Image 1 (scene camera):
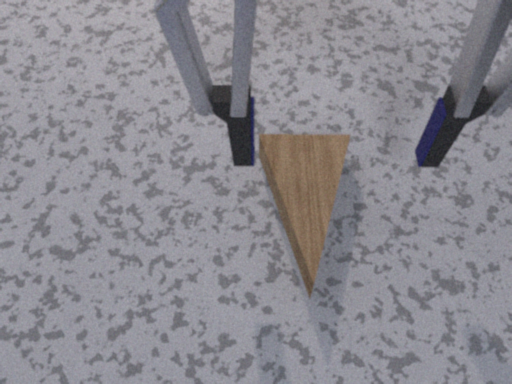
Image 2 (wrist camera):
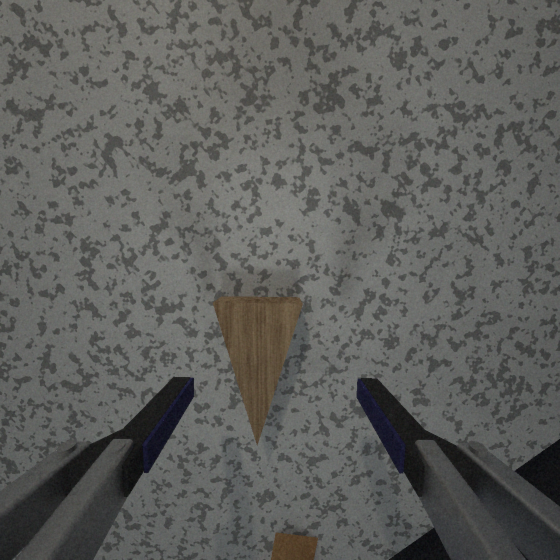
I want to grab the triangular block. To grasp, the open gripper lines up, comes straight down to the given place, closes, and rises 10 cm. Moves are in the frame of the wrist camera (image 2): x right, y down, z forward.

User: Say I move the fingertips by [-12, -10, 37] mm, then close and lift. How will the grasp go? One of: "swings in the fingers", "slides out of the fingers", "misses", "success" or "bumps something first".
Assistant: success

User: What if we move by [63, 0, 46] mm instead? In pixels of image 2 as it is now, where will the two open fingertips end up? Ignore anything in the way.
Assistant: [306, 355] and [420, 356]

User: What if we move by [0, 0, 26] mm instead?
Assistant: [210, 366] and [342, 367]

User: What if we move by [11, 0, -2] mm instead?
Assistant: [214, 388] and [379, 389]
